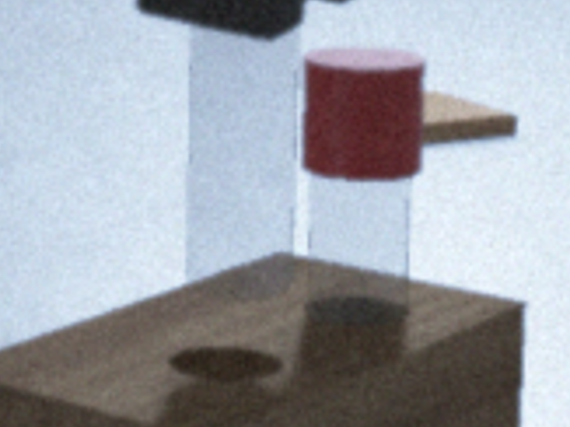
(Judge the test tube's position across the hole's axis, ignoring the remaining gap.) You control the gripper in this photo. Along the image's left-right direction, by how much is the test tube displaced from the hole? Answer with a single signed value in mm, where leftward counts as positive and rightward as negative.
-1.1 mm
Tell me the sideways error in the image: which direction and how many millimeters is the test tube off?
Right, 1.1 mm
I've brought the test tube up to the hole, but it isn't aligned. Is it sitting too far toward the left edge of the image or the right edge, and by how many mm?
The right edge, 1.1 mm
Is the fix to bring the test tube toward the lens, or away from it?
Toward the lens, 2.5 mm.
